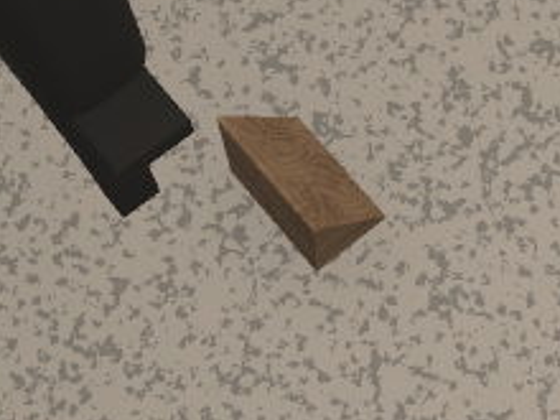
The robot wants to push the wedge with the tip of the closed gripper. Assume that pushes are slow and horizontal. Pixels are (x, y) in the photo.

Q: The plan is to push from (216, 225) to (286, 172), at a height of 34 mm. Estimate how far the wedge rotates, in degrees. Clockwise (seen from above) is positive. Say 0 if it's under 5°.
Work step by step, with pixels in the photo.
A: In the photo, it goes mostly right.
The center of mass is at (296, 186). Projected to the push's height, it's at (294, 168).
The push's line passes through the center of mass.
Pushing right, through the center of mass, slides it with almost no turn.
Answer: 0
